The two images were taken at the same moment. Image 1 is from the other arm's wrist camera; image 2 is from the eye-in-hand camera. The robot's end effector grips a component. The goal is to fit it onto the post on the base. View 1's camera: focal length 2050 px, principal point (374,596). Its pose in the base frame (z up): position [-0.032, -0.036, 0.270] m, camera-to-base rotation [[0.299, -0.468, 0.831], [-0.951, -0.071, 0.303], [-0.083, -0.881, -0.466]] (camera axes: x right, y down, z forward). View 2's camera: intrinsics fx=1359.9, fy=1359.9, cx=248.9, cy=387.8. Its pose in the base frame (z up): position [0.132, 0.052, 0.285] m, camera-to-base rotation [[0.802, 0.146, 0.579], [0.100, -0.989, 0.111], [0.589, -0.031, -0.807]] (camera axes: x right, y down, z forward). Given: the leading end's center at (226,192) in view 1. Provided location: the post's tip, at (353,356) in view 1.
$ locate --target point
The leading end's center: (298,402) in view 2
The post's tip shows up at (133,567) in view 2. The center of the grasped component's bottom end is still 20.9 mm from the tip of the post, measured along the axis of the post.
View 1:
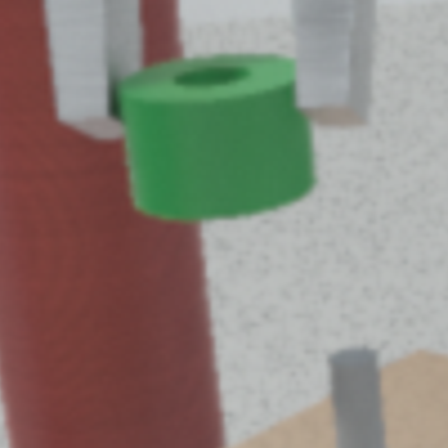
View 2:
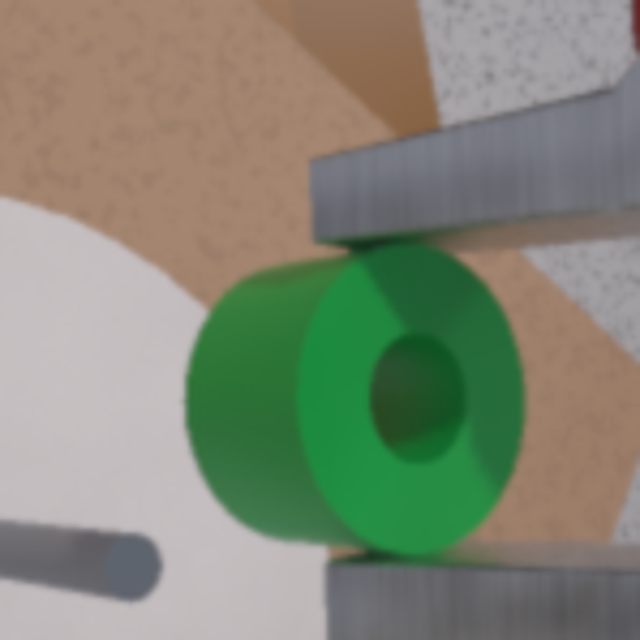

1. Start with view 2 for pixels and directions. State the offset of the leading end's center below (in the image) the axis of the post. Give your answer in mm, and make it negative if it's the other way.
-15.2
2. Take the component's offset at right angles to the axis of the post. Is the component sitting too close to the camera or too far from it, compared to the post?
Too far
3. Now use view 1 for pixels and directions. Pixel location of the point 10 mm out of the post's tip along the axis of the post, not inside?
(346,282)
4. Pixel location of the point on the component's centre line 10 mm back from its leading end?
(216,114)
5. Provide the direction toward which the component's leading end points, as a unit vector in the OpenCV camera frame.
[0.08, 0.88, 0.47]
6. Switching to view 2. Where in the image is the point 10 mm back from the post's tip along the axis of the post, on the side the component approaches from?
(192,576)
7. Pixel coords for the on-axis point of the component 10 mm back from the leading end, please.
(377,400)
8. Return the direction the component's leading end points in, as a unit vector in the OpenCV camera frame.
[-0.59, 0.03, 0.81]
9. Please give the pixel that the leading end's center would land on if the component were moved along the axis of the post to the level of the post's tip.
(162,407)
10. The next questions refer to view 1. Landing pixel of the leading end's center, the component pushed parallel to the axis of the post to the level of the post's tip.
(244,348)
